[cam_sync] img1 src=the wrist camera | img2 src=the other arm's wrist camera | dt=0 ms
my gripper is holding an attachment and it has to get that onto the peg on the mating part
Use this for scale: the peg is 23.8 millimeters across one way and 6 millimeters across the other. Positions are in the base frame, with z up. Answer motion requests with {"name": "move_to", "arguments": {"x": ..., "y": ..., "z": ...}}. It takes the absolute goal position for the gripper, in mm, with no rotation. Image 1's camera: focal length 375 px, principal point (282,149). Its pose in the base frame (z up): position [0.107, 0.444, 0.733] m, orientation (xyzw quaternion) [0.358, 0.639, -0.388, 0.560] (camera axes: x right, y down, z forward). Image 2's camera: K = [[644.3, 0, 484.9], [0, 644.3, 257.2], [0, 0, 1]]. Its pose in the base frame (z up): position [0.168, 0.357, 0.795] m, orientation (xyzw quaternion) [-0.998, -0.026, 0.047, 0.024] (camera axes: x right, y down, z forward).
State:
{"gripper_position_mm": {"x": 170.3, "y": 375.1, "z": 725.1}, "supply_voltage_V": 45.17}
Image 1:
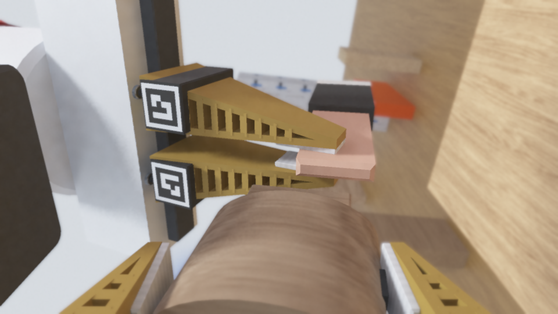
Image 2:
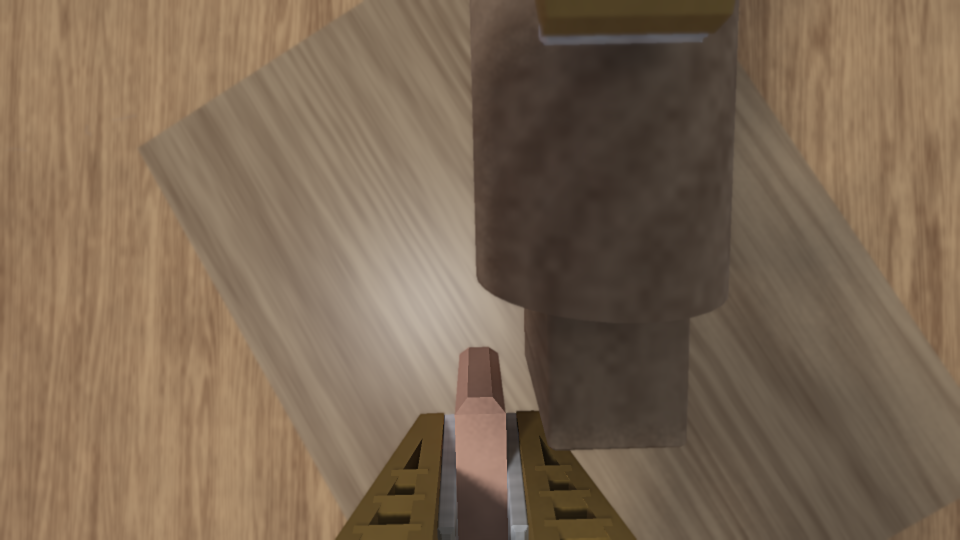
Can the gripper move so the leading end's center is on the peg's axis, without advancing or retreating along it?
{"name": "move_to", "arguments": {"x": 156.0, "y": 376.0, "z": 716.7}}
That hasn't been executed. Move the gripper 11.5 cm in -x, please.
{"name": "move_to", "arguments": {"x": 55.3, "y": 375.1, "z": 725.1}}
